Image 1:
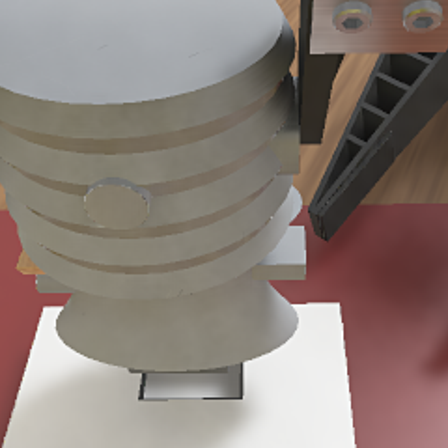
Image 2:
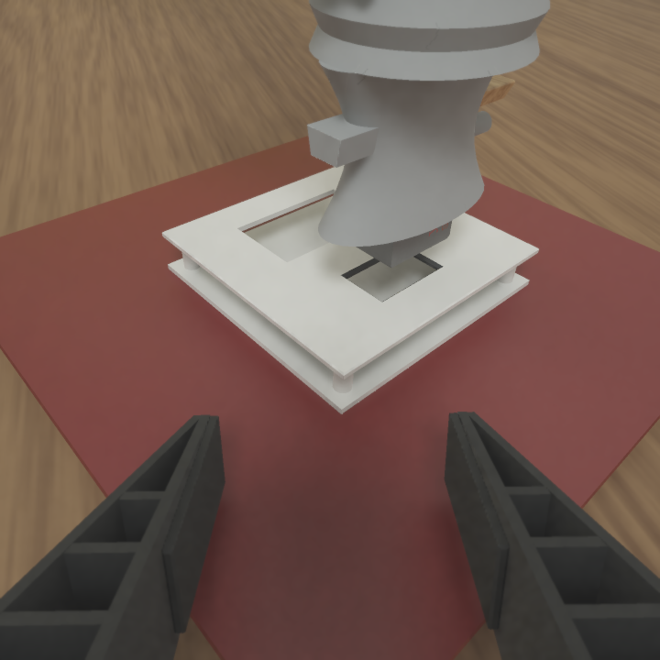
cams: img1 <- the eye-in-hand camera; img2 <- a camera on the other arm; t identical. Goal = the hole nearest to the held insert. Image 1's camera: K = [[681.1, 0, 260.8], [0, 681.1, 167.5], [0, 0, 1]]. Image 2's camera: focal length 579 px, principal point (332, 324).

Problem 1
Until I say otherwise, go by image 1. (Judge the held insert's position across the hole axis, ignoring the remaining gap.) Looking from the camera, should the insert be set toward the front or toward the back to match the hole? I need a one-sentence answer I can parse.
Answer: It should be set toward the front.
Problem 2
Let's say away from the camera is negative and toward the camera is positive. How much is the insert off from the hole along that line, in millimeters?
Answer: -0.8 mm
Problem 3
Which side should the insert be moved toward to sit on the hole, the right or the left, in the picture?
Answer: right
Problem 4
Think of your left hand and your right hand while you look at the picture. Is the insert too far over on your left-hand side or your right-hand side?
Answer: It's too far over on the left-hand side.
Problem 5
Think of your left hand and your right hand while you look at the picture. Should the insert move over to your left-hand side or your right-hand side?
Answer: It should move over to the right-hand side.
